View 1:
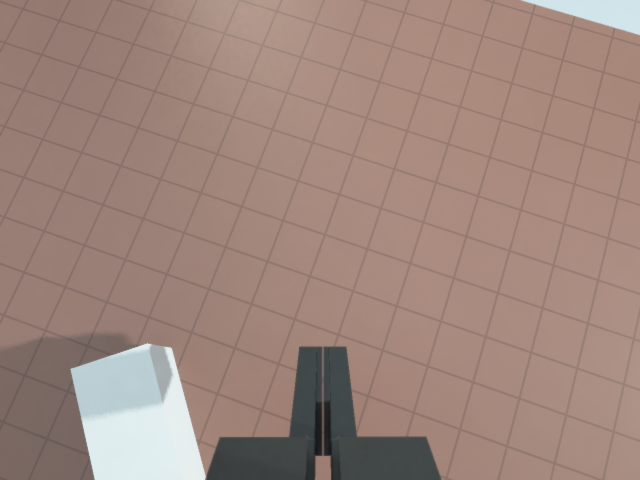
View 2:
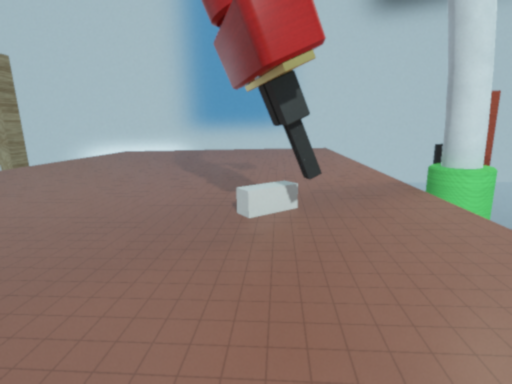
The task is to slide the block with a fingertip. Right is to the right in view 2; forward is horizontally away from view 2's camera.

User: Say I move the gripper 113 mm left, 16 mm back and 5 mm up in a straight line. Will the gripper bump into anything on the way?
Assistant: No.
